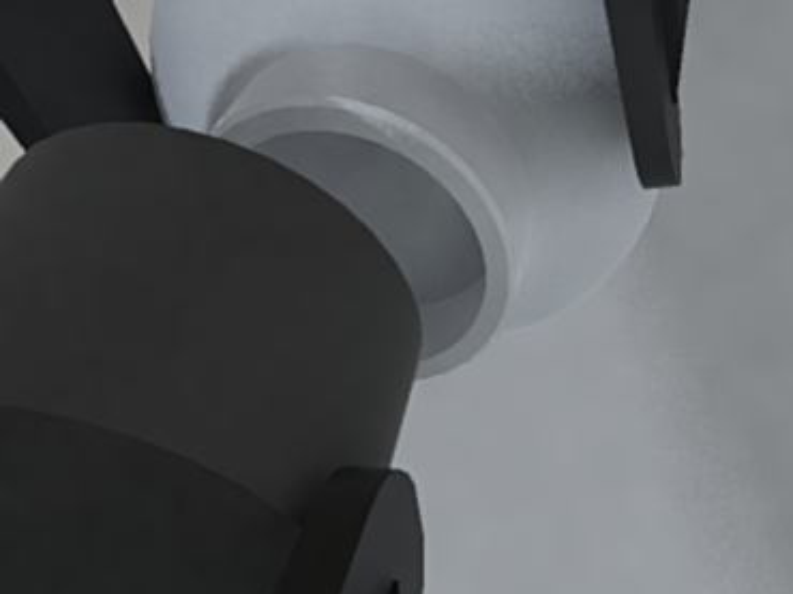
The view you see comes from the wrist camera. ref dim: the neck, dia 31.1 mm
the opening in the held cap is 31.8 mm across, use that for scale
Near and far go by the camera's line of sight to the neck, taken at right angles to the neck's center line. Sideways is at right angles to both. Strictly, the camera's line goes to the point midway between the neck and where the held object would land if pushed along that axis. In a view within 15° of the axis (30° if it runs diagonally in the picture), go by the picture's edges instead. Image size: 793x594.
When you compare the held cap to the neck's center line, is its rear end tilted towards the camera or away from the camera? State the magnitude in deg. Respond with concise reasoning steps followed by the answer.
If it were straight, the held cap would be seen about 42° from end-on
It's seen about 49° from end-on
Its rear end leans 49 - 42 = 7° away from the camera, so its leading end points towards the camera
=> 7 degrees away

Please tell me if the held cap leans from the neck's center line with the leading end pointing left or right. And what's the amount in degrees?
4 degrees left

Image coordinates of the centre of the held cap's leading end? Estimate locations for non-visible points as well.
(220, 300)

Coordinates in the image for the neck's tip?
(351, 260)

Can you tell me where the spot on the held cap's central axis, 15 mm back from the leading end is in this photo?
(159, 433)

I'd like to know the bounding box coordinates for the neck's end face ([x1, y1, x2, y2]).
[187, 105, 508, 383]

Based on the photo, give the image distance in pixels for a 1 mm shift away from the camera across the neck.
8.4

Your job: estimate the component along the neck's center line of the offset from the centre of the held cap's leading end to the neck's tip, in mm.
10.5

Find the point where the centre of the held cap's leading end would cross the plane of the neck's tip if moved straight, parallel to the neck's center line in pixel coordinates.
(260, 236)

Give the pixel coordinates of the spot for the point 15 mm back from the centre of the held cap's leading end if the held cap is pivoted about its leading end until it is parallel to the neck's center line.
(149, 414)
